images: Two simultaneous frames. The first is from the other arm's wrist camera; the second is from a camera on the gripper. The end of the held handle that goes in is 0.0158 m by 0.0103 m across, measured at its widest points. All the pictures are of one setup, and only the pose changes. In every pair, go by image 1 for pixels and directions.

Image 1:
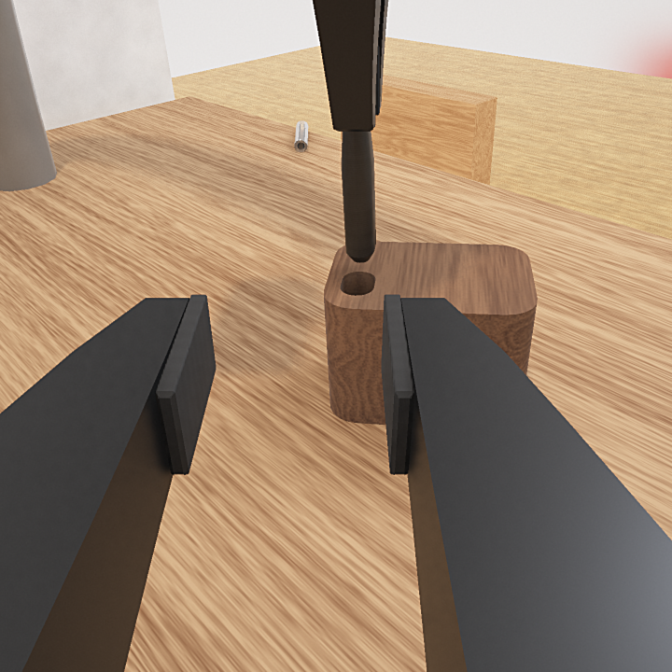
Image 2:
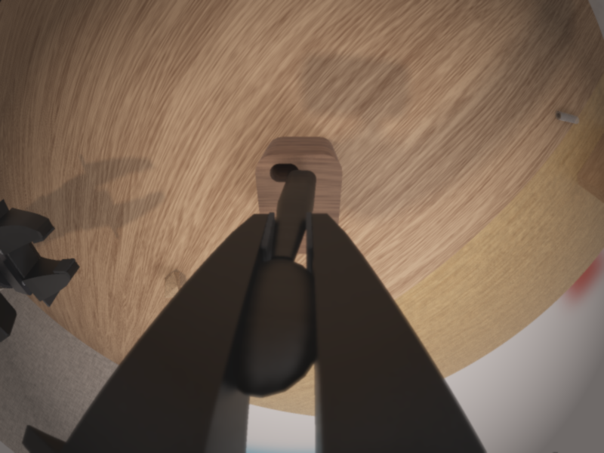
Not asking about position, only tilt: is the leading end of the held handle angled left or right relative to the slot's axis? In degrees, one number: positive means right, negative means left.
0.8
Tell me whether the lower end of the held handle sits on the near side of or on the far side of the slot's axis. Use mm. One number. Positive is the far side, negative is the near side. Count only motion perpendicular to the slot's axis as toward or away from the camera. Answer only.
10.6
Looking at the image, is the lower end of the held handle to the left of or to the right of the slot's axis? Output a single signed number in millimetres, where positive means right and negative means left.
1.5
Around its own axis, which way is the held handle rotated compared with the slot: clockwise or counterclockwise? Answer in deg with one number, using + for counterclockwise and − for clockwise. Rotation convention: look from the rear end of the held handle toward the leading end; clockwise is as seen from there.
0.0
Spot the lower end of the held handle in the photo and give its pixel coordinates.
x=361, y=256
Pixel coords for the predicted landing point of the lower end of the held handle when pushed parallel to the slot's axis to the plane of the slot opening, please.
x=361, y=268

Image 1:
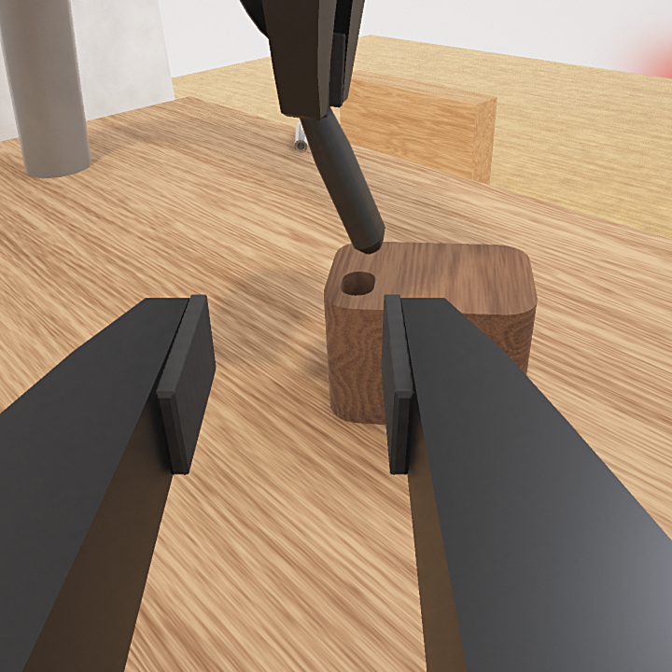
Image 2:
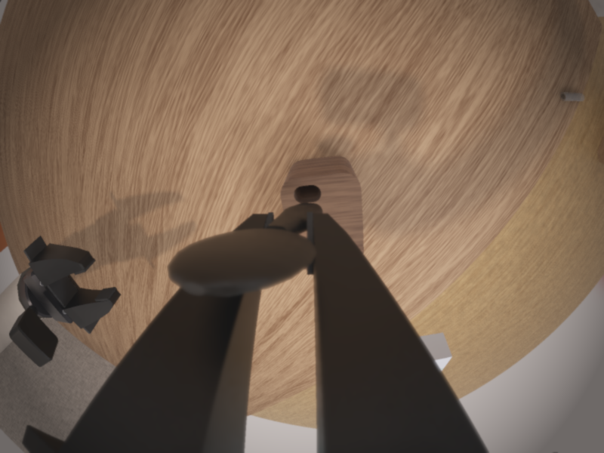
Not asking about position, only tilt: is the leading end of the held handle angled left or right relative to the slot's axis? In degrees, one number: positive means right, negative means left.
20.9
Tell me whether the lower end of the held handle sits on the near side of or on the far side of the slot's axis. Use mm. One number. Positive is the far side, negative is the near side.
0.7
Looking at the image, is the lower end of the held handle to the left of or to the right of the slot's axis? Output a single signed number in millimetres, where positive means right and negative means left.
5.7
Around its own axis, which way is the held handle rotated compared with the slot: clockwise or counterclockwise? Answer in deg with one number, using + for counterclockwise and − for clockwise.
-8.7
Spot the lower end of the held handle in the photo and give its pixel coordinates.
x=373, y=246
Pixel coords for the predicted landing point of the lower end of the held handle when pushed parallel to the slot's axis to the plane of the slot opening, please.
x=374, y=281

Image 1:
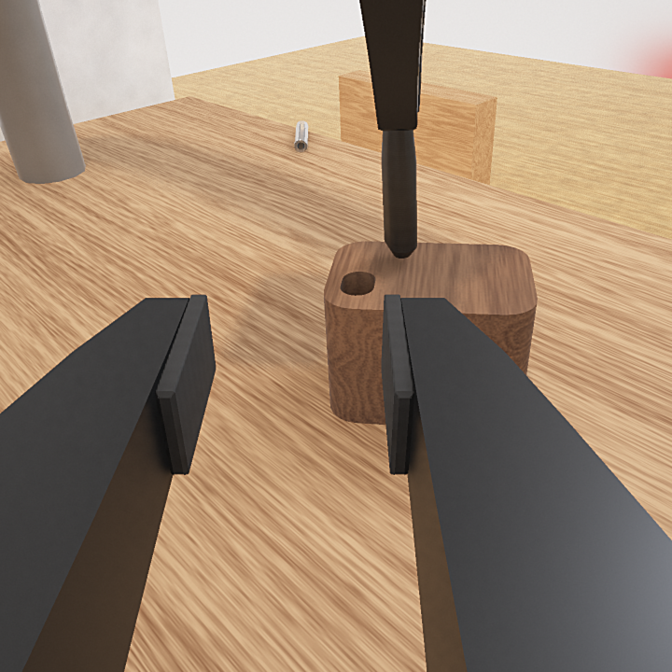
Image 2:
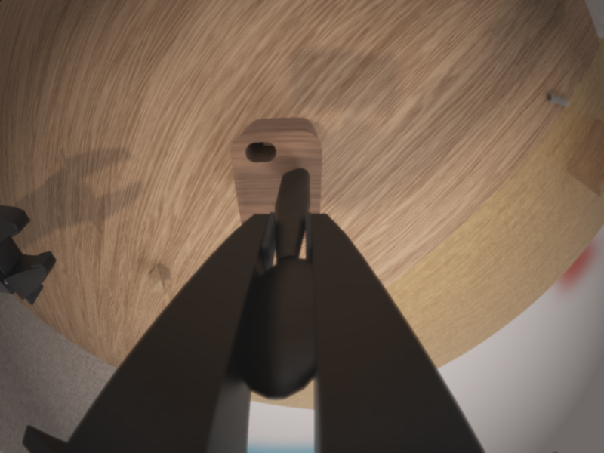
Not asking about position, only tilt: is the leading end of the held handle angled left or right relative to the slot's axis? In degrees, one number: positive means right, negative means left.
1.8
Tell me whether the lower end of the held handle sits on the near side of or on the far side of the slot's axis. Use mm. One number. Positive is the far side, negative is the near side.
17.7
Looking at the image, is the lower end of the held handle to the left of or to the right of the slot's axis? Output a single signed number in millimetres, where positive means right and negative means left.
15.4
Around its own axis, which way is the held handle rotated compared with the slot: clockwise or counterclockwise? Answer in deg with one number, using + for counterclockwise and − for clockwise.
22.0
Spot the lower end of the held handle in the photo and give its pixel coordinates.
x=400, y=252
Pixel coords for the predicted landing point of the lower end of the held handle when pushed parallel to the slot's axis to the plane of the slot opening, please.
x=400, y=259

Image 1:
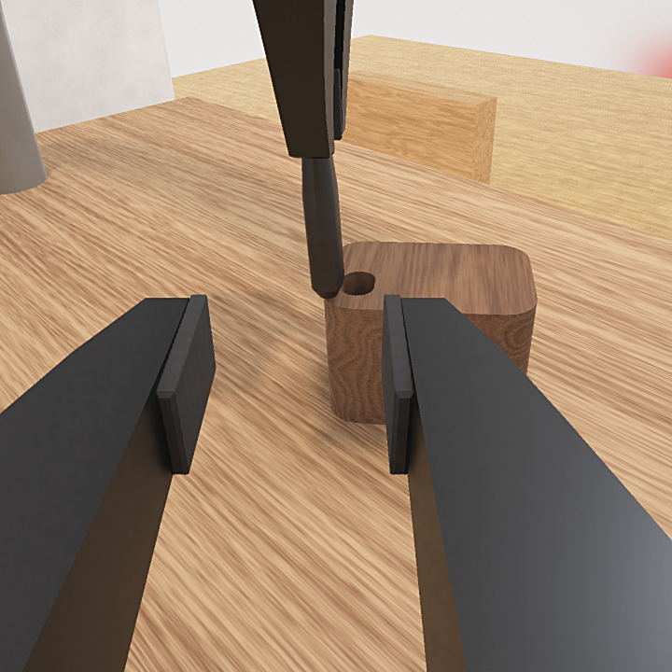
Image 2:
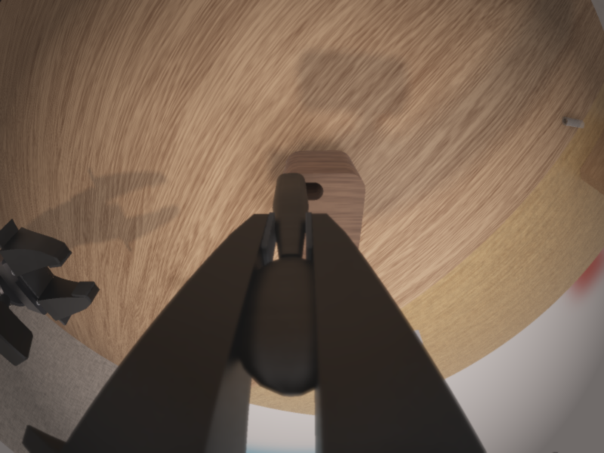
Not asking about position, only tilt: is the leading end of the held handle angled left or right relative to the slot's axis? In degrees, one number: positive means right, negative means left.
1.8
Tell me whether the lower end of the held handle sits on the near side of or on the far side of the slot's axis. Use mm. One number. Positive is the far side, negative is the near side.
-8.4
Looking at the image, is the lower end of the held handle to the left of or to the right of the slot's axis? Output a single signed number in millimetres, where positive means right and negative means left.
-10.1
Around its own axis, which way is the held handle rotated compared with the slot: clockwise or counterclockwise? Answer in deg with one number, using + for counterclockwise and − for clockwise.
-1.6
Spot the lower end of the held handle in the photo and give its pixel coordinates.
x=329, y=292
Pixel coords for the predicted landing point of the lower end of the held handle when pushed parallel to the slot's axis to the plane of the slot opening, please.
x=329, y=296

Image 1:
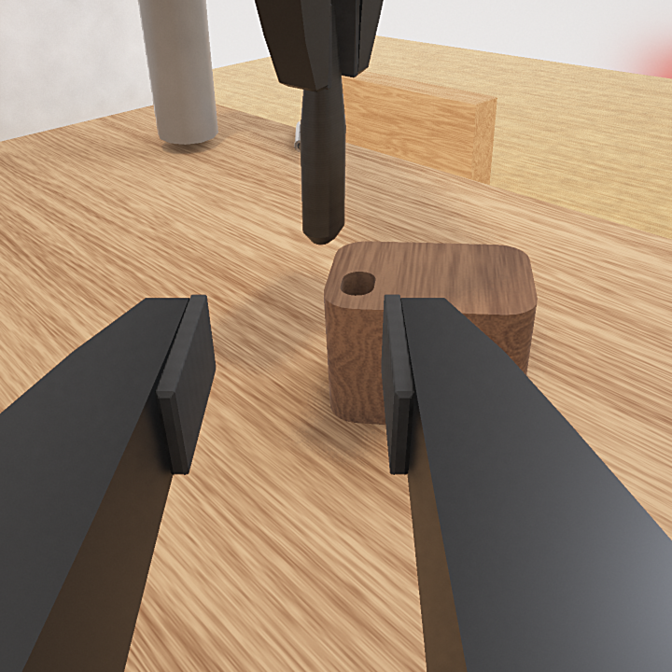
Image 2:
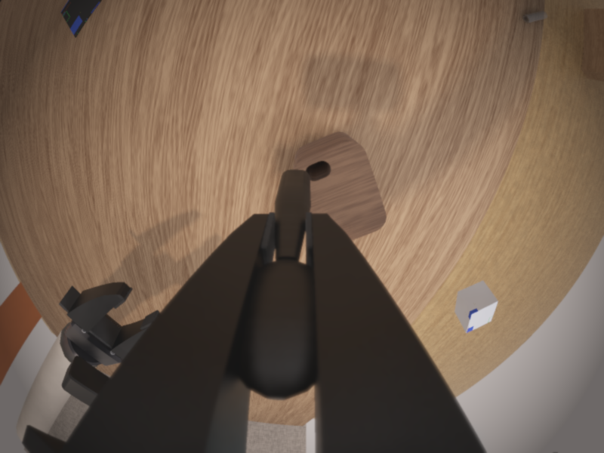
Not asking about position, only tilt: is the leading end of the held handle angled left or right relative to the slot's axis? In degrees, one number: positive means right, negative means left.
-2.7
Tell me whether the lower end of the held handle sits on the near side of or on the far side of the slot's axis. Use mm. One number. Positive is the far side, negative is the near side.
-9.5
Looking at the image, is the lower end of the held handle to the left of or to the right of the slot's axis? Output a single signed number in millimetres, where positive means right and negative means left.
-10.8
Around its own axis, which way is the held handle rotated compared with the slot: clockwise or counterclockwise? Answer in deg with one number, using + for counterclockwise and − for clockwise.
-25.1
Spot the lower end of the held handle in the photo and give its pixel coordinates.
x=323, y=238
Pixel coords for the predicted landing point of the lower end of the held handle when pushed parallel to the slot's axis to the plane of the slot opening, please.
x=327, y=298
